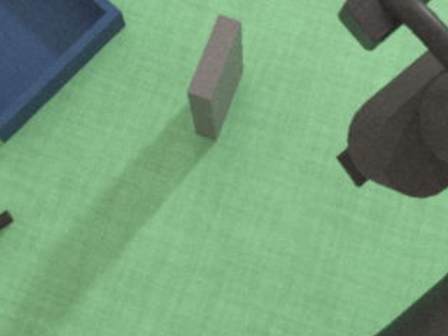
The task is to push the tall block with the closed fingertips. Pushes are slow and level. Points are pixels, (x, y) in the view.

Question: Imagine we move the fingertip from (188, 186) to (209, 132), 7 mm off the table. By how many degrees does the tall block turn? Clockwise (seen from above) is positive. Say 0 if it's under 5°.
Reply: 0
